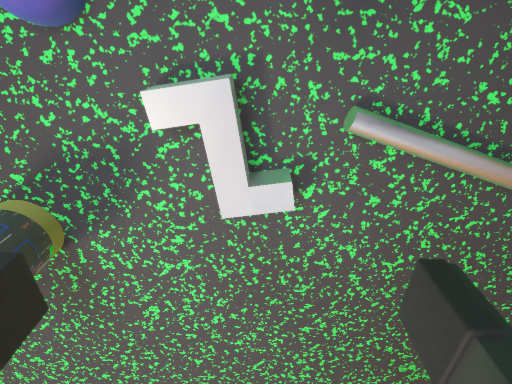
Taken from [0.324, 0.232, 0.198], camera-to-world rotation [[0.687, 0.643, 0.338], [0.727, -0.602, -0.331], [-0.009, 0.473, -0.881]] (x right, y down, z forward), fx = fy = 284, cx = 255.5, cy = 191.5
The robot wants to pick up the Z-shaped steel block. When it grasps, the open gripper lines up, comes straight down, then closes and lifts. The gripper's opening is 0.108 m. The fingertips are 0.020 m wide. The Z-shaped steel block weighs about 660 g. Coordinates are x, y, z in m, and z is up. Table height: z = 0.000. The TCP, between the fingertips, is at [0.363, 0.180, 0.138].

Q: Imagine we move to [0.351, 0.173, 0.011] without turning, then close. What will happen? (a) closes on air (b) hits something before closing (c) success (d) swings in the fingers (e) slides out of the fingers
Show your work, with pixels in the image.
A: Open fingertips: [144, 138] and [302, 140]
Their height above the table: 0.011 m
Way in: clear.
The fingers overlap it by 0.013 m from their tips.
Width at the pads: 0.024 m
Once gripped, the pads press on it head-on.
Weight: about 660 g
Center of mass: [226, 150], 0.008 m horizontally from the middle of where it's gripped
The pads can hold that.
Answer: c

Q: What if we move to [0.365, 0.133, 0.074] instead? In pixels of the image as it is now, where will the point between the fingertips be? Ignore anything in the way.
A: [177, 241]

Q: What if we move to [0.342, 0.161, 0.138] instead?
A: [122, 279]
